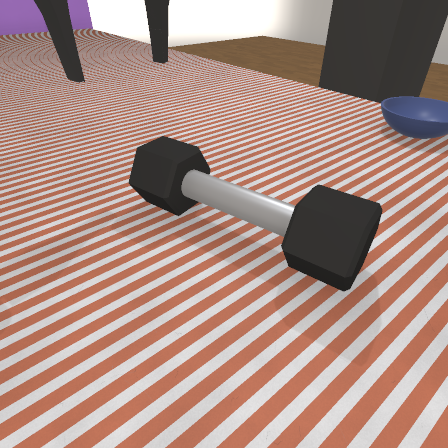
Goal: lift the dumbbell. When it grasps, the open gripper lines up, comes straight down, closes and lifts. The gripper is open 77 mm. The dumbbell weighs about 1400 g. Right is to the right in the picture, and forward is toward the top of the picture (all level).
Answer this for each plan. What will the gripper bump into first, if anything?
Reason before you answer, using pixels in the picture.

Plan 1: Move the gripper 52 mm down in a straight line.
Path of the gripper's tip: (122, 70) to (133, 133)
Height above the table: 107 mm to 55 mm
Nothing is in the way.
Answer: Nothing
